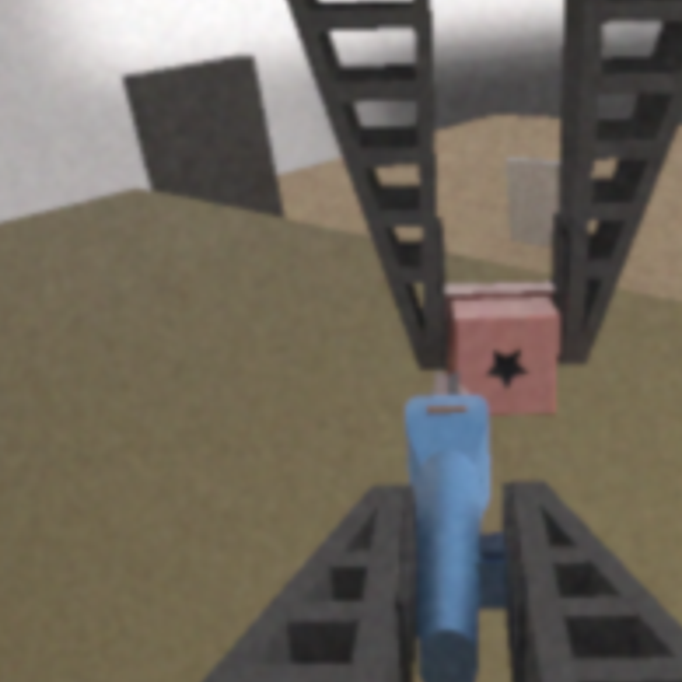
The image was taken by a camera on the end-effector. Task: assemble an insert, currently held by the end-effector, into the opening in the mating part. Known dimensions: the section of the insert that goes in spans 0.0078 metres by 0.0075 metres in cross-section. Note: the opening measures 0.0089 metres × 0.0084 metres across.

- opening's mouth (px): (506, 367)
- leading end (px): (448, 386)
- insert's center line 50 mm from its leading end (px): (448, 510)
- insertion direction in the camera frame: [-0.03, -0.40, 0.92]
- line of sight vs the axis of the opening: 17.8 deg
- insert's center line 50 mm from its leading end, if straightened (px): (460, 490)
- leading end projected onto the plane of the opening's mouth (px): (447, 380)
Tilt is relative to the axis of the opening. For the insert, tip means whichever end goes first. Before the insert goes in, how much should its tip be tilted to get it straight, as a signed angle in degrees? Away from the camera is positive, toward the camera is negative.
+3.3°
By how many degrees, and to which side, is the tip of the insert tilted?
2.8° to the right
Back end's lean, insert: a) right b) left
b
